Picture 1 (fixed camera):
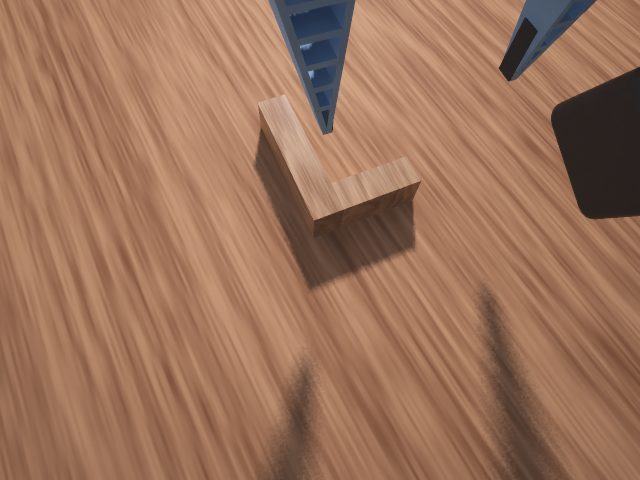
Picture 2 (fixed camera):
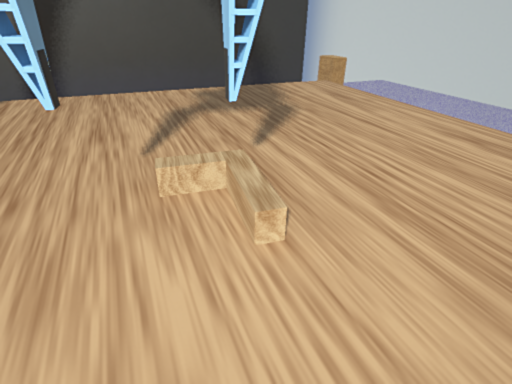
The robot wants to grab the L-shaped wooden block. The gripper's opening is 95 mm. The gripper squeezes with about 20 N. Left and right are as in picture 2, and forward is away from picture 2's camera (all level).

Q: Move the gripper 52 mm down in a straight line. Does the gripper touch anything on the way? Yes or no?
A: Yes
